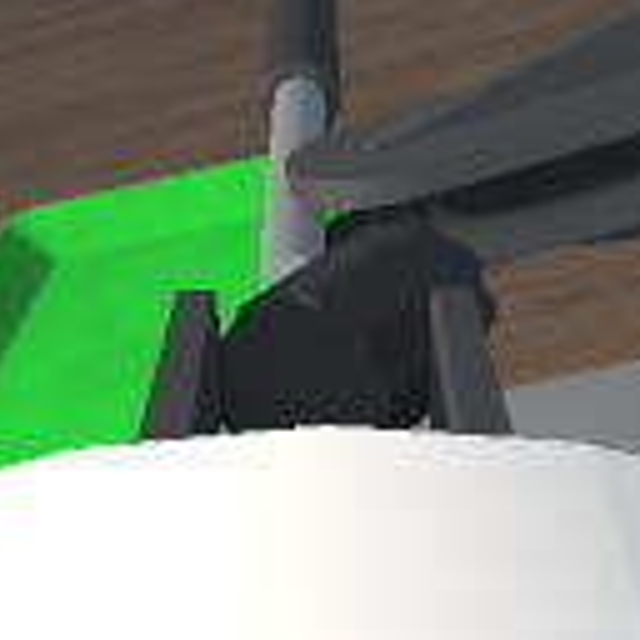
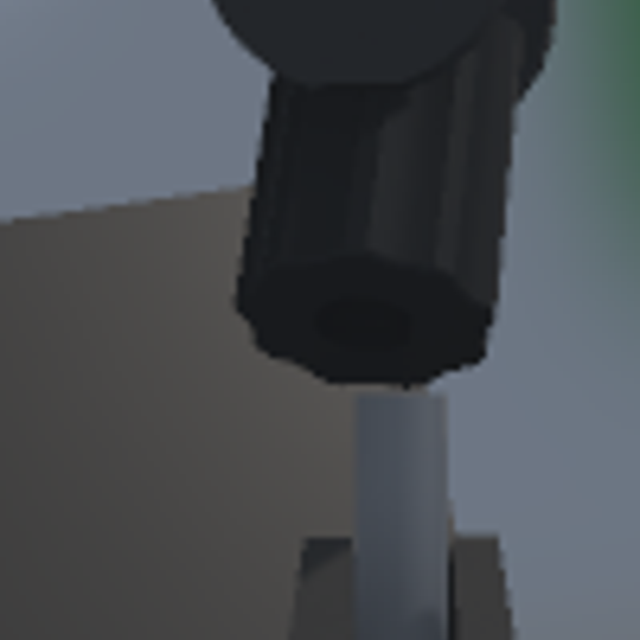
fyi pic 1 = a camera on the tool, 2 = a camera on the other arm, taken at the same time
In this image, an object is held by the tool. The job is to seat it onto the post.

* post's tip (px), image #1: (292, 288)
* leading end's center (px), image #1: (413, 303)
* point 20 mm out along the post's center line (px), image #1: (289, 378)
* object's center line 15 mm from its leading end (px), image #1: (337, 361)
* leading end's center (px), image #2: (364, 324)
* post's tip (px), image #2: (400, 395)
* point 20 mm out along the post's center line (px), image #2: (399, 90)
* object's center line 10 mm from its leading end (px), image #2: (382, 189)
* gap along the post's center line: 3.6 mm
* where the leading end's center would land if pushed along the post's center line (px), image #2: (364, 384)
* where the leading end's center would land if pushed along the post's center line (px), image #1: (412, 289)
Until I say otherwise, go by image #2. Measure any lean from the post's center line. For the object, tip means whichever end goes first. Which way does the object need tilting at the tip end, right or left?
Right
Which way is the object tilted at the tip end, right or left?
Left
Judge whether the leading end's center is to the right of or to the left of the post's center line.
left
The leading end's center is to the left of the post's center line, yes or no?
yes
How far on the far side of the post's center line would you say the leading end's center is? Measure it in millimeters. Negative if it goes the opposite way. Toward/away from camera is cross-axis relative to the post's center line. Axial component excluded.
-10.4
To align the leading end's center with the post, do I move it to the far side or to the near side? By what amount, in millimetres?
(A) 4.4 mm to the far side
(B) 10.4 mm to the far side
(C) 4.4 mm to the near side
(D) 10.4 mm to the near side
B
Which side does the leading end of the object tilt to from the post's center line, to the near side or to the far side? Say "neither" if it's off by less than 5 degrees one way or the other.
near side
